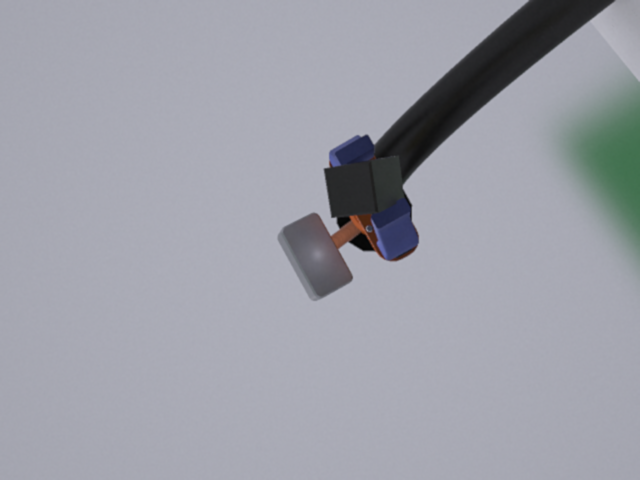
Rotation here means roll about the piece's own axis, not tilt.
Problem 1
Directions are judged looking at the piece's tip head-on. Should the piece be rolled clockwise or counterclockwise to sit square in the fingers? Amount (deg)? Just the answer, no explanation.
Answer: 24 deg counterclockwise
